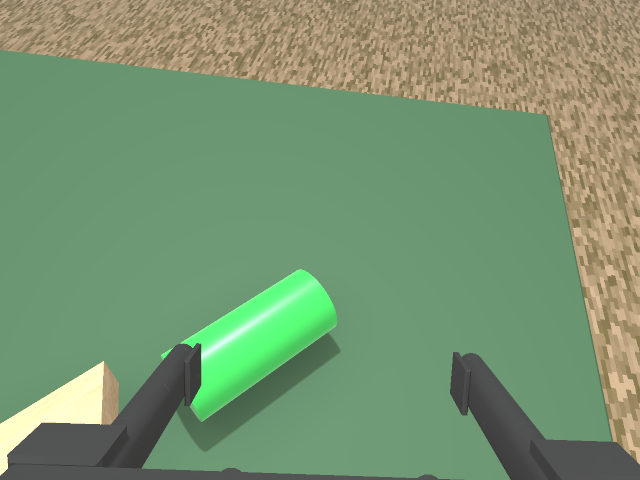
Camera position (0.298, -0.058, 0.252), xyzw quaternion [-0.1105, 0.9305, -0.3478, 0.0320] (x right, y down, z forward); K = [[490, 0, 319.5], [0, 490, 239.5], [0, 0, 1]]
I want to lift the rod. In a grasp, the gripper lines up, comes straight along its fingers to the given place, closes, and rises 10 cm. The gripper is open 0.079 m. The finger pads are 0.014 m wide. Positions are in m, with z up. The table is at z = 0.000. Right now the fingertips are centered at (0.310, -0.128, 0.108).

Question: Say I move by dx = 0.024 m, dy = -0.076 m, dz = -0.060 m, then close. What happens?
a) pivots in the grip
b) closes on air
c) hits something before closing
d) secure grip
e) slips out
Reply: b

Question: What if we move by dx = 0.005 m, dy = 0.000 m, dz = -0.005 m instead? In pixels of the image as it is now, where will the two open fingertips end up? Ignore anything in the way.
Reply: (190, 367) and (433, 375)

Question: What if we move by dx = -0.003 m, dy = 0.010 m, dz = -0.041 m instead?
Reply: (216, 442) and (432, 449)

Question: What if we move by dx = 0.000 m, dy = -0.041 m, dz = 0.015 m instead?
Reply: (239, 239) and (467, 246)

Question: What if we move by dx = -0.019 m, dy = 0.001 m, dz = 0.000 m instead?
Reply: (258, 380) and (513, 389)

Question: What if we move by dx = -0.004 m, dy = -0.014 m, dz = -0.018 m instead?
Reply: (235, 356) and (453, 363)

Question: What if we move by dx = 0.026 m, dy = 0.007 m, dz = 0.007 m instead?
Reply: (108, 355) and (368, 364)

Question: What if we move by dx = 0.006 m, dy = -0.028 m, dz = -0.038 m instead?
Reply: (230, 342) and (421, 348)
